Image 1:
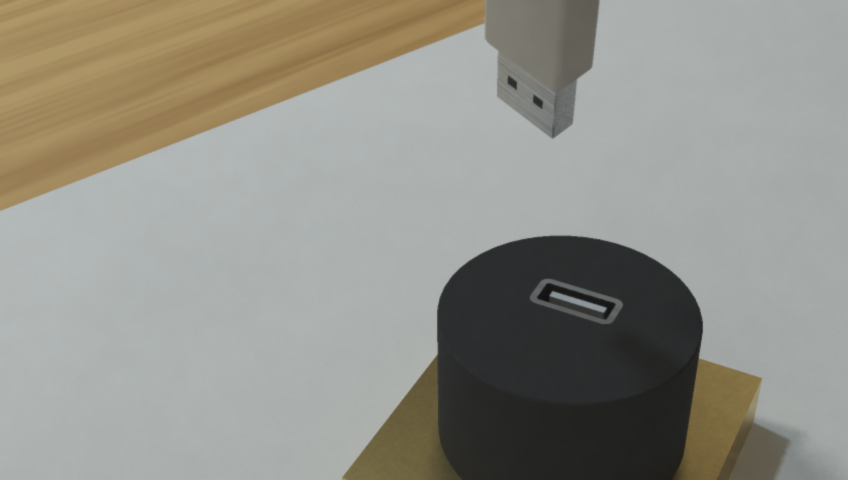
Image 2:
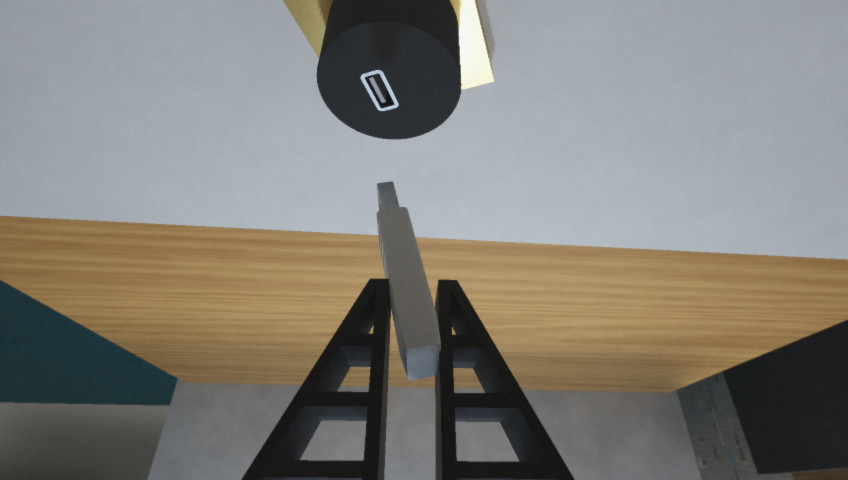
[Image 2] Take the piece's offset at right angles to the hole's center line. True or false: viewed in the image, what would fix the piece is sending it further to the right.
False
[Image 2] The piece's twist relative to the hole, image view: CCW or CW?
CW
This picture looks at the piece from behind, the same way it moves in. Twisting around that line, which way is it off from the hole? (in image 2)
Clockwise.
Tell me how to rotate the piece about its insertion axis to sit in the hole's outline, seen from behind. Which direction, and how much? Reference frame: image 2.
Counterclockwise, 20 degrees
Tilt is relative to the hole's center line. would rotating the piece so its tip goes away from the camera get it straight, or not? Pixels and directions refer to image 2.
no
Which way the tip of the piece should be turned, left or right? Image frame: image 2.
It should be turned to the right.
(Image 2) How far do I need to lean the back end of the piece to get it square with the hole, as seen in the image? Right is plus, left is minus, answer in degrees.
-11°
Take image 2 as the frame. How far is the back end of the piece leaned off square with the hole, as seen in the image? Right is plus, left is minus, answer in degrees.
11°
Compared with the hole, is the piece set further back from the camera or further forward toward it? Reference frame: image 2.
Further back
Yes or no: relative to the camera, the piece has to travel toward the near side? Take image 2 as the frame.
Yes
